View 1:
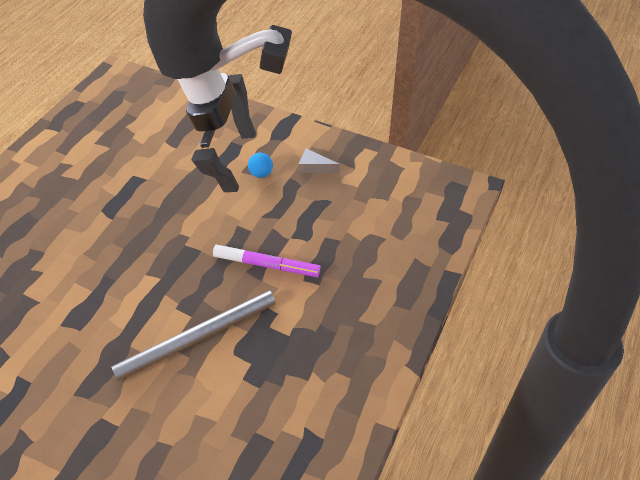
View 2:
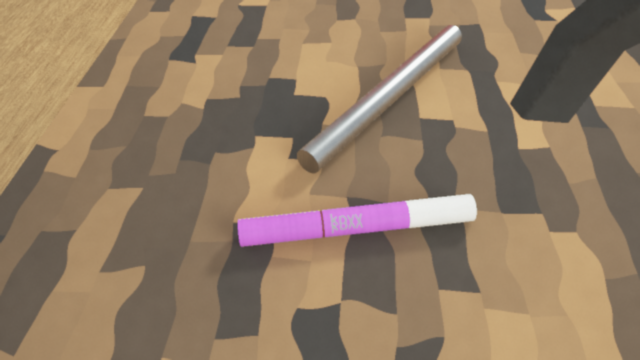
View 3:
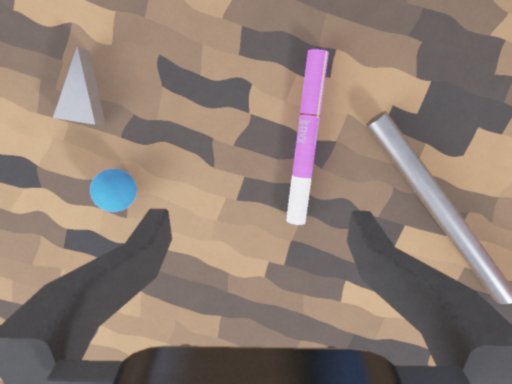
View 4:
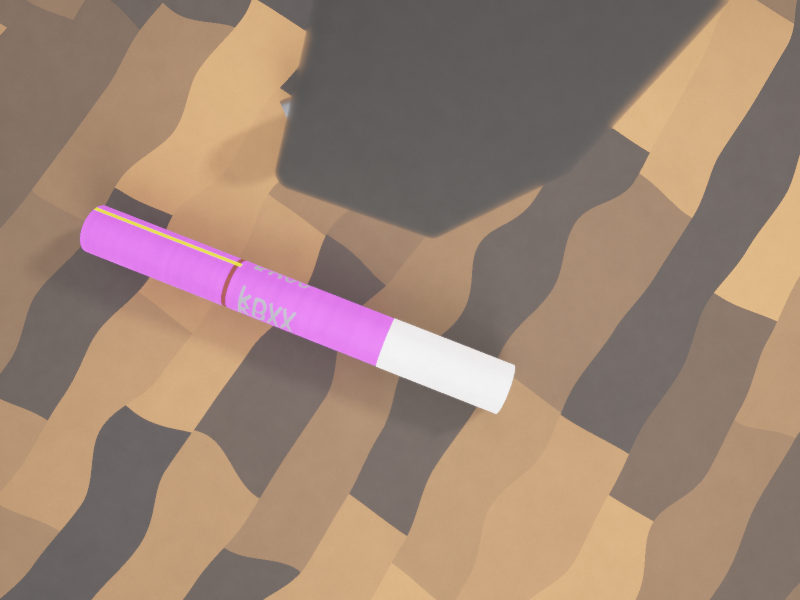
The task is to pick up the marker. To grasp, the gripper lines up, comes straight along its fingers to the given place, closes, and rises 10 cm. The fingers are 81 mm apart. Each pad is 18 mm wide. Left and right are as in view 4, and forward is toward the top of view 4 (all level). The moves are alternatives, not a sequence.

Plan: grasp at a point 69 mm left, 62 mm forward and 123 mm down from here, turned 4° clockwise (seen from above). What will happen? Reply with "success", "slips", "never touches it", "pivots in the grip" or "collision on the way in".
never touches it

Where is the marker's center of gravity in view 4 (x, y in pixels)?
(298, 308)

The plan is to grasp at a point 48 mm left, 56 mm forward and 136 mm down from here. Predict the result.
It's held firmly, and lifts cleanly.

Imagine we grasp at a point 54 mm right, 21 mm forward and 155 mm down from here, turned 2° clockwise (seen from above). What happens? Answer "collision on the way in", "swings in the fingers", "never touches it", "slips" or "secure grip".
collision on the way in
